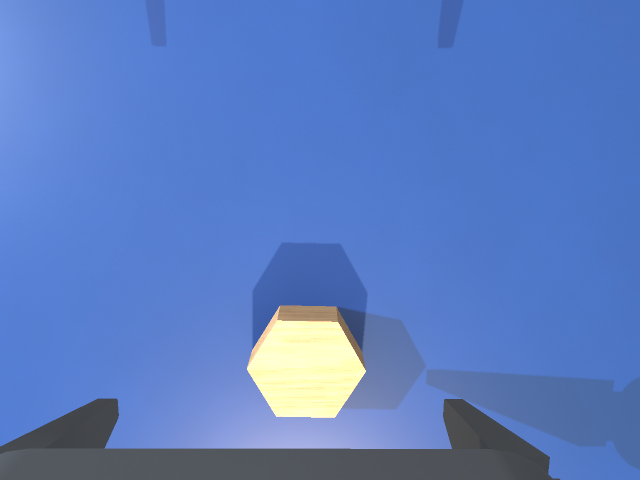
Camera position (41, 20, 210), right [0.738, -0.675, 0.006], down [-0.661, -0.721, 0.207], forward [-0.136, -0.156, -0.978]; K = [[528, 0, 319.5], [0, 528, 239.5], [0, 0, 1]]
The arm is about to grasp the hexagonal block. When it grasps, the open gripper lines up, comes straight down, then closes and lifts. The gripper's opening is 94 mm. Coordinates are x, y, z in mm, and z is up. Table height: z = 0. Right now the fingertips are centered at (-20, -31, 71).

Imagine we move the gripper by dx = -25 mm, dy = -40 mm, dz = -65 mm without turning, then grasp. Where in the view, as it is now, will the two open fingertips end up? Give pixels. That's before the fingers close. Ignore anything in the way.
(204, 427) and (423, 427)

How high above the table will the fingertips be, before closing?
5 mm

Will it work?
No
